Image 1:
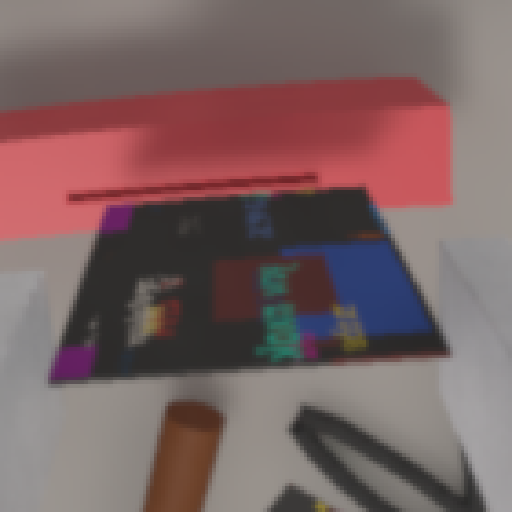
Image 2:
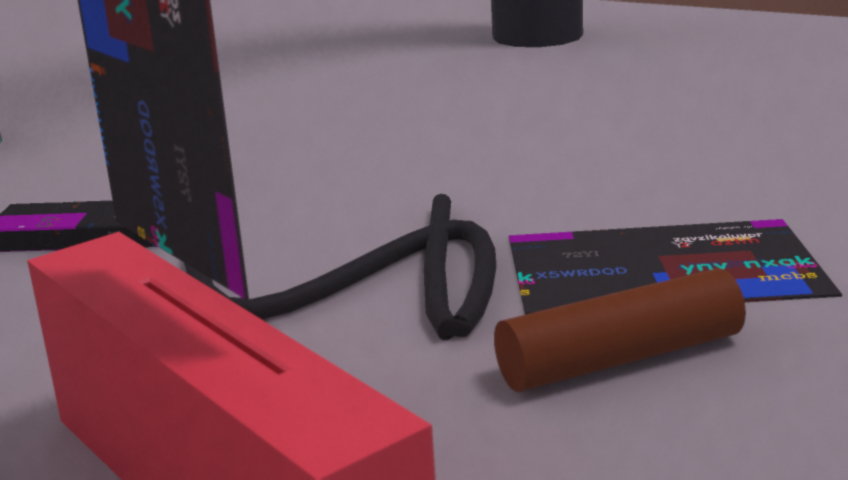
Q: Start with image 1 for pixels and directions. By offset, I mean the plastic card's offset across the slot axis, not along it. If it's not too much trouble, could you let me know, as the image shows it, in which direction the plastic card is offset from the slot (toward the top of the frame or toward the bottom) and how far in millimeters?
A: Toward the top of the frame, 1 mm

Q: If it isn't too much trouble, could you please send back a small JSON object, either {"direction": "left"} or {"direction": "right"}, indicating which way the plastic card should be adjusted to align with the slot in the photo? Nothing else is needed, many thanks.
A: {"direction": "left"}

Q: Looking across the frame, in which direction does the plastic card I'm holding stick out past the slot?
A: To the right.

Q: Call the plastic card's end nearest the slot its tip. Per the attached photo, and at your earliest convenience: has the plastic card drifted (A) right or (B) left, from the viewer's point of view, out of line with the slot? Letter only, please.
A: A
